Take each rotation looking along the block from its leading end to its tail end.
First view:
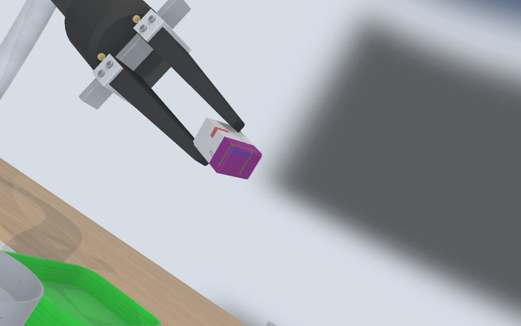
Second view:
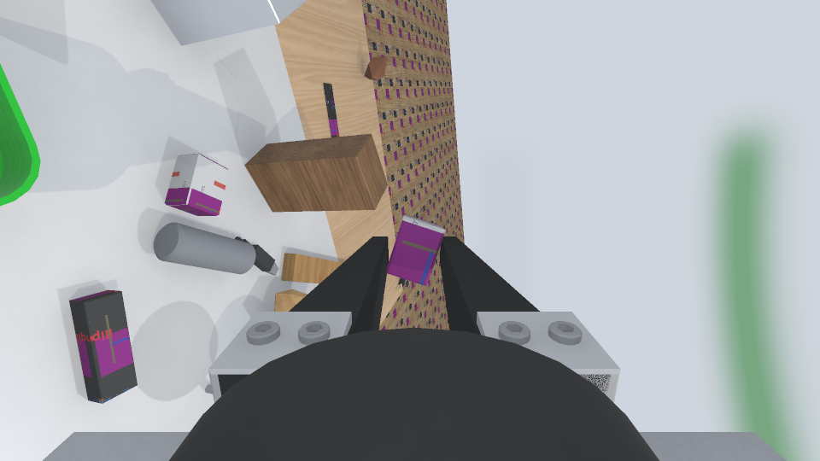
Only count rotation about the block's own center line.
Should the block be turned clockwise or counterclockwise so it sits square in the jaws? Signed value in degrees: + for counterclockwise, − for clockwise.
-18
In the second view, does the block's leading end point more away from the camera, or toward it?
Away
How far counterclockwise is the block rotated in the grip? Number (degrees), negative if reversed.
18
